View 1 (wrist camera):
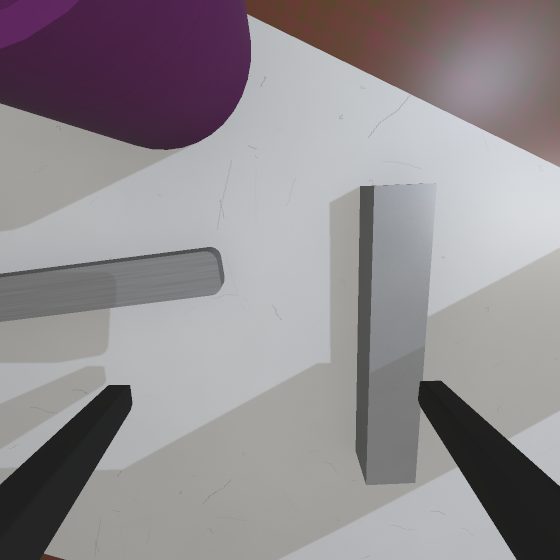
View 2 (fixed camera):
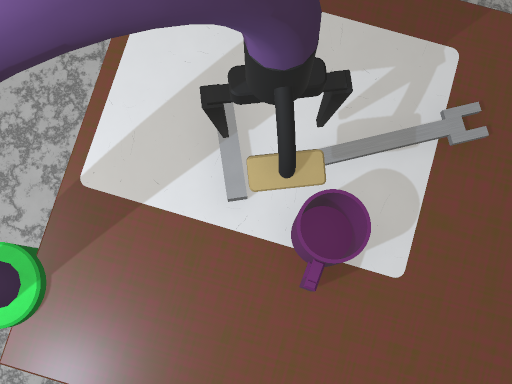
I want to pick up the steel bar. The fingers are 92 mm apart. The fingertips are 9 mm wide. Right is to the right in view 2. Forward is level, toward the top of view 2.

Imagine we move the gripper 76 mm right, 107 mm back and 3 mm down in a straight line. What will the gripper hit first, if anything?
The mug
